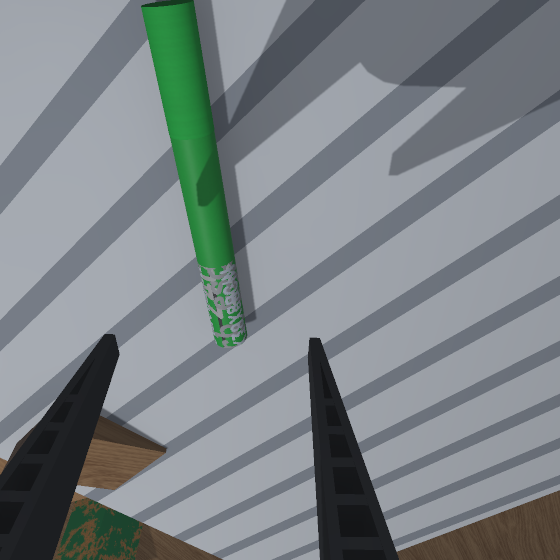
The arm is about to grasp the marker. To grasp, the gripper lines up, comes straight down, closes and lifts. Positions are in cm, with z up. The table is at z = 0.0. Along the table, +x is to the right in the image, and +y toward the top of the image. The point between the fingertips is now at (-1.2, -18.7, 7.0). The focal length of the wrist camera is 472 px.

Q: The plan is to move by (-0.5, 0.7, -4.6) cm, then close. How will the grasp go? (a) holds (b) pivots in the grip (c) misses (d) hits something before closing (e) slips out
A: c
